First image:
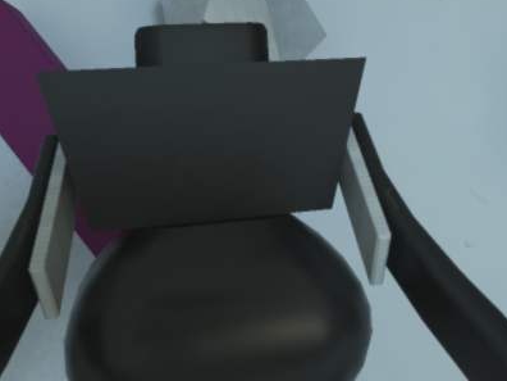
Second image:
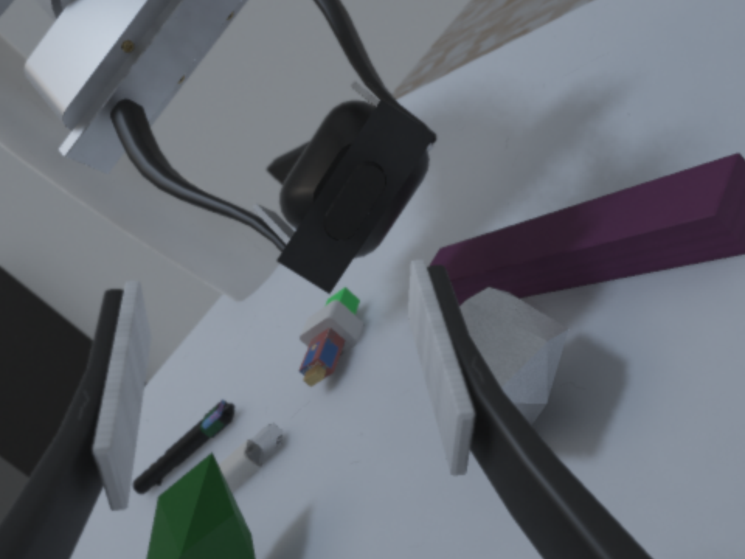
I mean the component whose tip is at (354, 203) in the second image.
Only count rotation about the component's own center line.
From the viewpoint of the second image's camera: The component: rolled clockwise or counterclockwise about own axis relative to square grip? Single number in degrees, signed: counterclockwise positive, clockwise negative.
6
